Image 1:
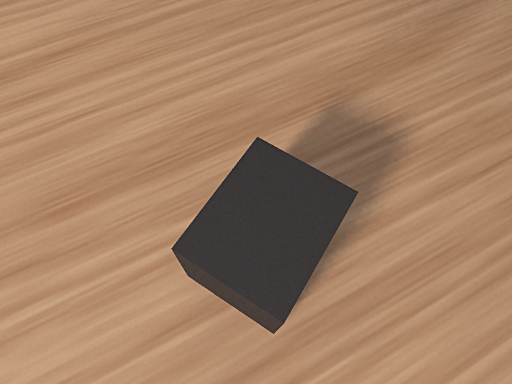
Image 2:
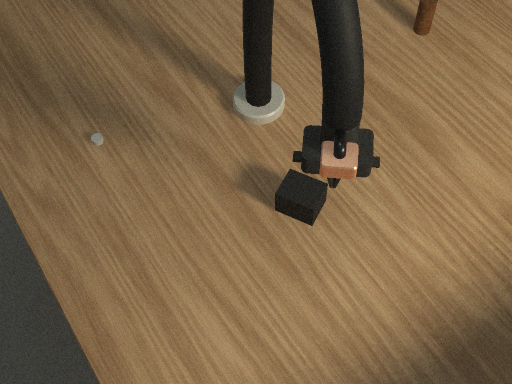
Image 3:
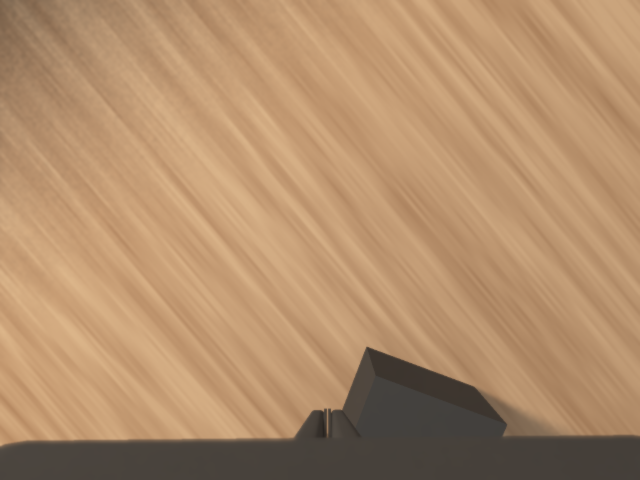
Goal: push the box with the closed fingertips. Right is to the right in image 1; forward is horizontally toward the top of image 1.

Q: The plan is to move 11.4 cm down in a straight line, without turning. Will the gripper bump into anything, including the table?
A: No.
